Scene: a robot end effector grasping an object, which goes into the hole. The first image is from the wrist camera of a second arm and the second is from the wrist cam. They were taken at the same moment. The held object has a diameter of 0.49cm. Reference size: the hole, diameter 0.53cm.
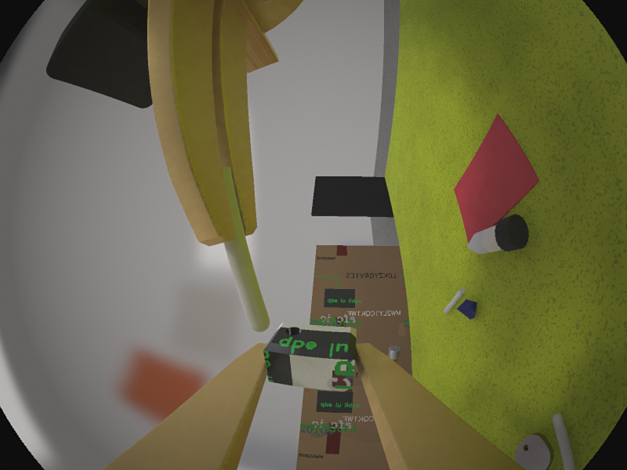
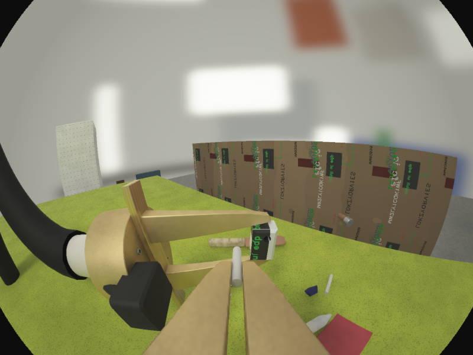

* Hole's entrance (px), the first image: (293, 330)
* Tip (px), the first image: (262, 330)
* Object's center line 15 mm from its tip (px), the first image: (242, 269)
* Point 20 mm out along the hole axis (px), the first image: (289, 274)
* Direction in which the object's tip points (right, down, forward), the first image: [0.23, 0.97, 0.09]
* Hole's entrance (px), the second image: (267, 239)
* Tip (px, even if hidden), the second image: (237, 248)
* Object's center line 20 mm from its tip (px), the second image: (236, 264)
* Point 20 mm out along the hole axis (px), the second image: (272, 257)
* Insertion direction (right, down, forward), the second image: [0.01, -0.20, 0.98]
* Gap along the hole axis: 13 mm
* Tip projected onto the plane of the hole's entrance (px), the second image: (237, 237)
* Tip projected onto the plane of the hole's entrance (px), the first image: (268, 370)
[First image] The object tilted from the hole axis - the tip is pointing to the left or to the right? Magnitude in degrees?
Right, 11.3 degrees
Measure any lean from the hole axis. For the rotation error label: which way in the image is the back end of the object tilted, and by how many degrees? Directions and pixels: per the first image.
Left, 11.3°
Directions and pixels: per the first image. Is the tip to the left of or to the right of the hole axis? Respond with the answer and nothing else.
Left
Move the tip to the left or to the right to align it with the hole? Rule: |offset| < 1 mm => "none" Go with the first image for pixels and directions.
Right
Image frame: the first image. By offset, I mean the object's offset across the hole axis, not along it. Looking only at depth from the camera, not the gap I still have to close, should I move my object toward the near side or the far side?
Toward the far side.
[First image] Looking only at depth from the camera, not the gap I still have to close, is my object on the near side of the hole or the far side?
It's on the near side.
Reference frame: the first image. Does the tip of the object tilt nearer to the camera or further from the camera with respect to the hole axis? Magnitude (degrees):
Nearer, 4.4 degrees
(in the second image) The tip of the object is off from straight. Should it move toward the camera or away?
toward
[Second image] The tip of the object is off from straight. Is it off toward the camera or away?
away
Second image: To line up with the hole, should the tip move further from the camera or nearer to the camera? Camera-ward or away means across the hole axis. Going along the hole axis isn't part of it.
Further
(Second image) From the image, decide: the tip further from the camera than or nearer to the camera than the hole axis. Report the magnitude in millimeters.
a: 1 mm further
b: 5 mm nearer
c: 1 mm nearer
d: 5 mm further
b
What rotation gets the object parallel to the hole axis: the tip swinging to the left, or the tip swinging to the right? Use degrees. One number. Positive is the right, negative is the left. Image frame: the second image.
2.2
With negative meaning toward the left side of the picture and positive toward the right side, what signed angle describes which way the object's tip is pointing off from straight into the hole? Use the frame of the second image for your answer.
-2.2°
